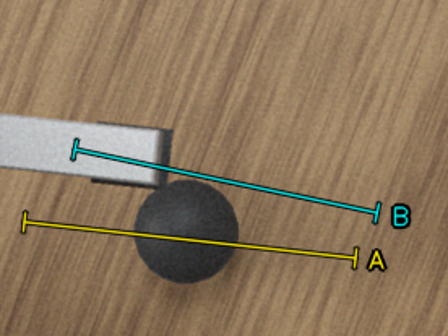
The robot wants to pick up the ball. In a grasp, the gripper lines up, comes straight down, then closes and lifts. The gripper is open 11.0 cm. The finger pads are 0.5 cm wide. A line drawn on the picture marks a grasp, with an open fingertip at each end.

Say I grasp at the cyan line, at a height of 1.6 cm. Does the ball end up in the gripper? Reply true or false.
false
